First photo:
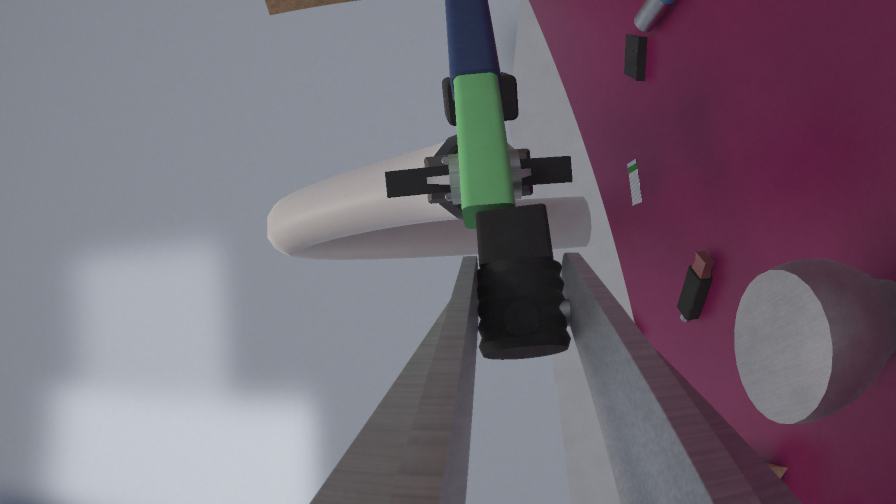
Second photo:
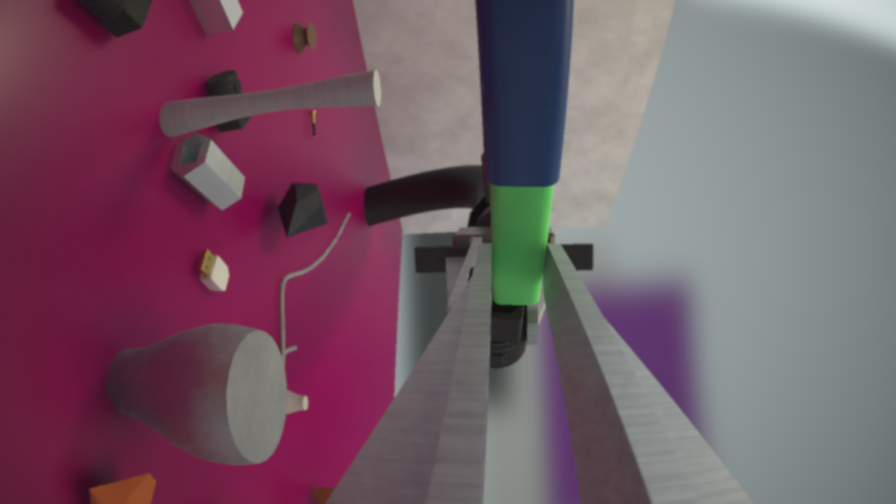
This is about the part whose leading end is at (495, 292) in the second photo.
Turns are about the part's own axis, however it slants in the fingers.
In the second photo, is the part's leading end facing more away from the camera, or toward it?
toward
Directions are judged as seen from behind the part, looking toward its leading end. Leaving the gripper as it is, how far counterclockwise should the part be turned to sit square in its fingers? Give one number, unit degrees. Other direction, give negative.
-6
